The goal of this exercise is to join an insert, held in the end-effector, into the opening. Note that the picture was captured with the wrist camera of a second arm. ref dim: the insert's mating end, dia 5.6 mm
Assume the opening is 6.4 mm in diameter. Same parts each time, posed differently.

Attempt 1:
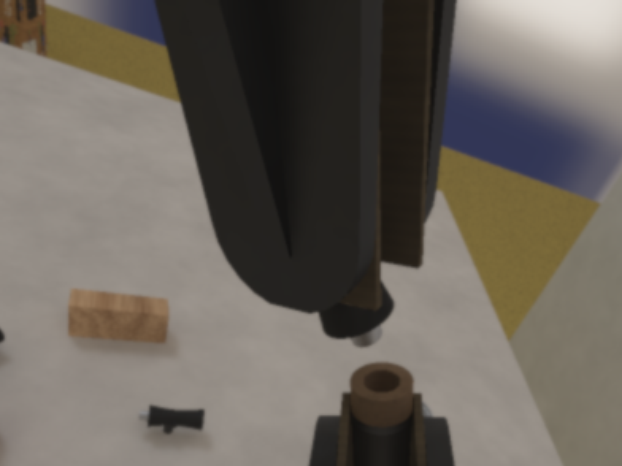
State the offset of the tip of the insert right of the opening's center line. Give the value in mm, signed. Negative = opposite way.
-2.4

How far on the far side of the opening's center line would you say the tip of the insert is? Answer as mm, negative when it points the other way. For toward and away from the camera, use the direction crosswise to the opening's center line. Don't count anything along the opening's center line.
3.9

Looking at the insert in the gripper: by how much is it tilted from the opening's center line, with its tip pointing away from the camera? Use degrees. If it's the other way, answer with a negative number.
2
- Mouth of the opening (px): [381, 380]

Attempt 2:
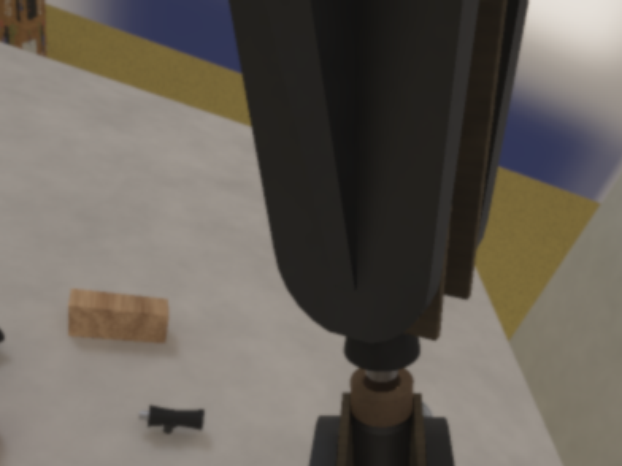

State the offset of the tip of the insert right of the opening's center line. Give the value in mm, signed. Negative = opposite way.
0.0

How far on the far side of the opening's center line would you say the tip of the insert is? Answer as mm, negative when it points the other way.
0.0

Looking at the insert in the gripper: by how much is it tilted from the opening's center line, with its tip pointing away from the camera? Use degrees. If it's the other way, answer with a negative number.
0
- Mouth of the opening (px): [381, 380]
